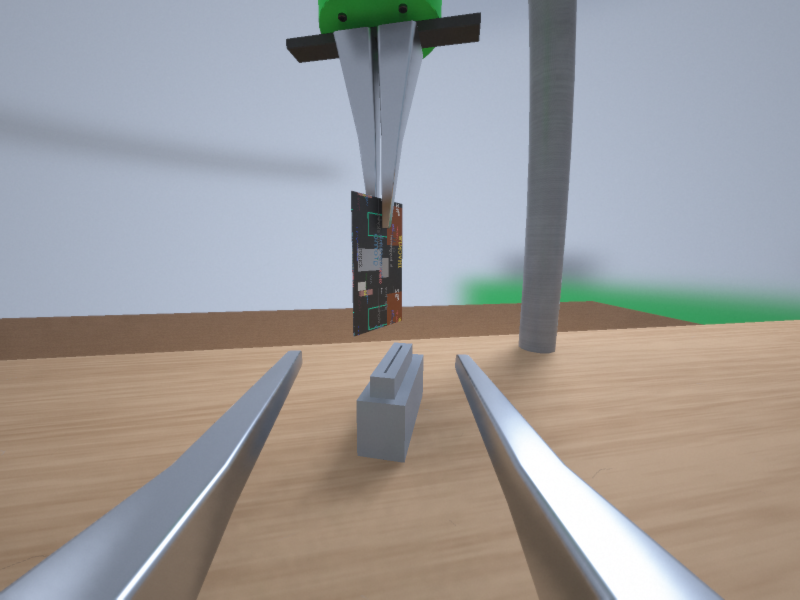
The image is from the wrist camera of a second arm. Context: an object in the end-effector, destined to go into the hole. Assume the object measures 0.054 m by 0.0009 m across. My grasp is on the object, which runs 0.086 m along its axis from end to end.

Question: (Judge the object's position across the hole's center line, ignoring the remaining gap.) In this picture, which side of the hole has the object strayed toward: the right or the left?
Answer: It has strayed toward the left.
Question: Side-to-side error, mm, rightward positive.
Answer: -10 mm
